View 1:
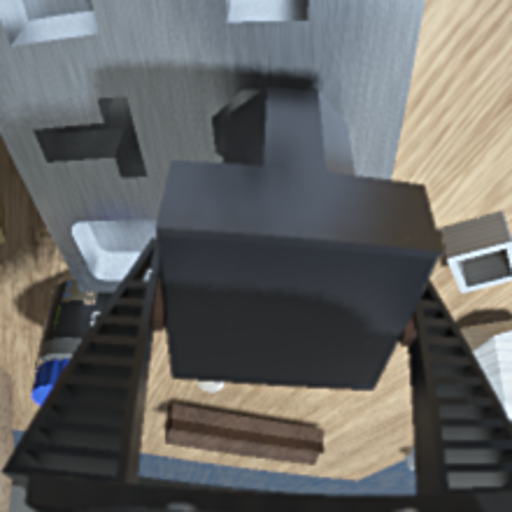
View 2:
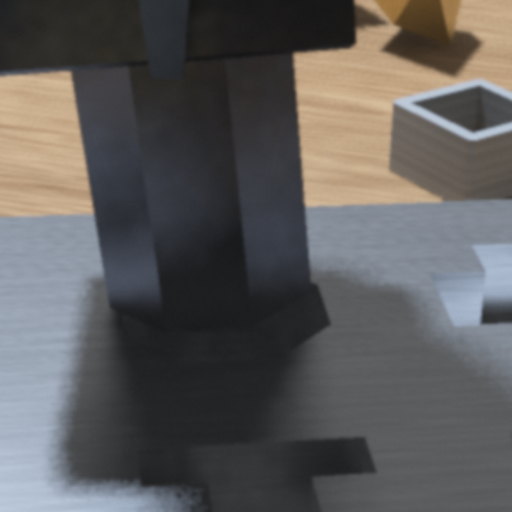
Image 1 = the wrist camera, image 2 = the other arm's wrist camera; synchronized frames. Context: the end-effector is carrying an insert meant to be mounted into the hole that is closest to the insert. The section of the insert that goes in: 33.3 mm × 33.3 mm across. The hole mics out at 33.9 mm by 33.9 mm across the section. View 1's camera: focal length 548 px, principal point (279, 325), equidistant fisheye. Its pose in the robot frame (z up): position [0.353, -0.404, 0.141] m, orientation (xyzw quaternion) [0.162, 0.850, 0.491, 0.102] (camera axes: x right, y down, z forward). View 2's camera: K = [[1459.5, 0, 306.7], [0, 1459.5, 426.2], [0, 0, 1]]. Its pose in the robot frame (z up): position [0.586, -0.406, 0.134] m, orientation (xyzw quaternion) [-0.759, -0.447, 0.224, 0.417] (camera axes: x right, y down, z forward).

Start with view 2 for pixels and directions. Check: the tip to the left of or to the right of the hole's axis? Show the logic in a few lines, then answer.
Tip at (211, 280), hole at (224, 308)
Gap along the axis ≈ 3.0 mm
Pushed straight in, it lands at (211, 295)
Its miss has a component of 12.6 px left
Scale that way ≈ 5.97 px/mm
Offset = 12.6 / 5.97 = 2.1 mm
Answer: left

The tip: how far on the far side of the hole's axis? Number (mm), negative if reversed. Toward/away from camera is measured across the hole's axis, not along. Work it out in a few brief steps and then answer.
View 2: tip at (211, 280), hole at (224, 308)
View 1: tip at (286, 137), hole at (270, 135)
Let g be the gap along the axis, d the offset away from view 2's camera, and s the offset to the right in view 2
s ≈ -2.1 mm
In view 2 it looks 4.8 mm out along the axis: 0.88 g + 0.48 d = 4.8
In view 1 it looks 4.5 mm across the axis (right is positive): 1.0 d - 0.05 s = 4.5
Solving: g = 3.1 mm, d = 4.4 mm
Answer: 4.4

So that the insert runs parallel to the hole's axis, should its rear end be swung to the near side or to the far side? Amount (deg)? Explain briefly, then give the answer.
Tip at (211, 280)
30 mm back along its center line: (191, 110)
If it were straight, that would be at (210, 109)
The difference has a component of 0.3 px to the near side
At about 2.38 px/mm, that's 0.3 / 2.38 = 0.1 mm
Its rear end leans asin(0.1 / 30) = 0° that way
Answer: 0°

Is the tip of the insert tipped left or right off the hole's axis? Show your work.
Tip at (211, 280)
30 mm back along its center line: (191, 110)
If it were straight, that would be at (210, 109)
The difference has a component of 19.5 px left
At about 6.4 px/mm, that's 19.5 / 6.4 = 3.0 mm
Its rear end leans asin(3.0 / 30) = 6° that way, so its tip points right
Answer: right
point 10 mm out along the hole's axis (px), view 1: (269, 157)
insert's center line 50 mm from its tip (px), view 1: (286, 264)
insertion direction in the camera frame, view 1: [0.01, -0.87, 0.50]
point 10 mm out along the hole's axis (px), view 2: (224, 254)
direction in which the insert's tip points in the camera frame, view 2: [0.07, 0.83, 0.56]
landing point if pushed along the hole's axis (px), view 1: (286, 130)

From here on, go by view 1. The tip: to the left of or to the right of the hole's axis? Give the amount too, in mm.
right, 4.5 mm

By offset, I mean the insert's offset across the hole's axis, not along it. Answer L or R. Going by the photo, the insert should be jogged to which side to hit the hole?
L
